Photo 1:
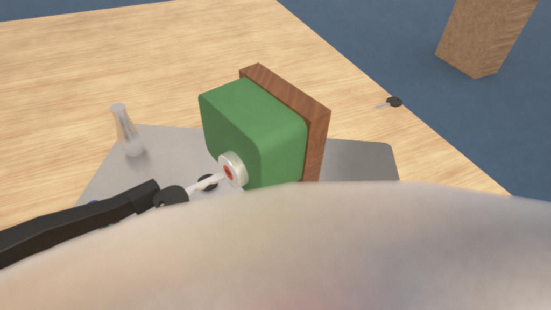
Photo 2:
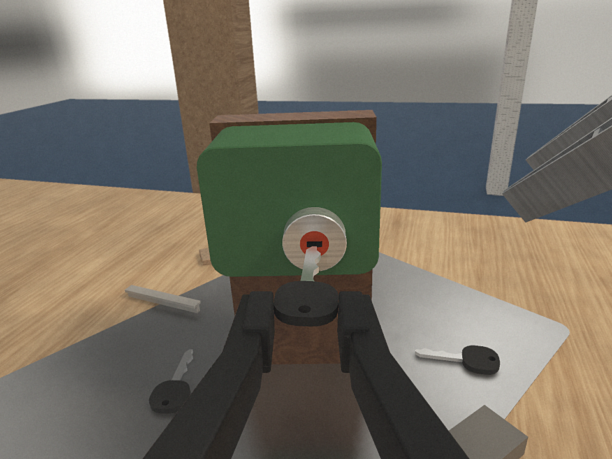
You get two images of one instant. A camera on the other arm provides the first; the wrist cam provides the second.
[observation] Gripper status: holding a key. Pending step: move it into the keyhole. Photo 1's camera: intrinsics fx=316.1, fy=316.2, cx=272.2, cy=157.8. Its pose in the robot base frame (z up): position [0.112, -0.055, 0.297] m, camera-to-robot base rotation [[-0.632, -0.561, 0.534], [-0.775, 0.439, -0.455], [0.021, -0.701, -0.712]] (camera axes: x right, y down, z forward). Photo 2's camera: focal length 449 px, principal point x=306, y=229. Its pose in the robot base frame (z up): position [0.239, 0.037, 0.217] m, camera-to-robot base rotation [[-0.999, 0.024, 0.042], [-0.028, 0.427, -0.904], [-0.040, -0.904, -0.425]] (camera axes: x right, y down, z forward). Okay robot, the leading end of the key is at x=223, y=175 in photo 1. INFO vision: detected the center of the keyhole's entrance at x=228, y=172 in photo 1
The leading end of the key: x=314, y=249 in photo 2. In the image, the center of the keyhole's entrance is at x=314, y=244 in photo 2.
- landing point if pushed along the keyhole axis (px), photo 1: x=228, y=172
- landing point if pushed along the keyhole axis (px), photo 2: x=314, y=244

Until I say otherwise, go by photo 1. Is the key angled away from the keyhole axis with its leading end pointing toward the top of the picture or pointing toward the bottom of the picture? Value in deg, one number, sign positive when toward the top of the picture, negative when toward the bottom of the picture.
-3

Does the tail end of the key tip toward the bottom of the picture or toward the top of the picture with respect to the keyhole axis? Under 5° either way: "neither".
neither
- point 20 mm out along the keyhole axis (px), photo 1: x=203, y=186
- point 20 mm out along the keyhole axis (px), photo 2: x=313, y=268
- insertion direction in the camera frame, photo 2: [0.03, -0.43, 0.90]
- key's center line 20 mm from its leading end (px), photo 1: x=196, y=188
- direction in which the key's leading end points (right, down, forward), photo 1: [0.81, -0.40, 0.42]
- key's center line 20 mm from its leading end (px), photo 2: x=310, y=274
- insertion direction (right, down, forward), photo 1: [0.77, -0.44, 0.45]

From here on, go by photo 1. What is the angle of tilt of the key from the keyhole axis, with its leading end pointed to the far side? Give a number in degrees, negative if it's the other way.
-2

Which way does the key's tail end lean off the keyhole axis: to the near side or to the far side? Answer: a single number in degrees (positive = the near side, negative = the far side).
-2

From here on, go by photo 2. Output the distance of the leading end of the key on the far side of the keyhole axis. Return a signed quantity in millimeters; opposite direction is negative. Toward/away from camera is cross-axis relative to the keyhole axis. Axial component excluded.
0.0
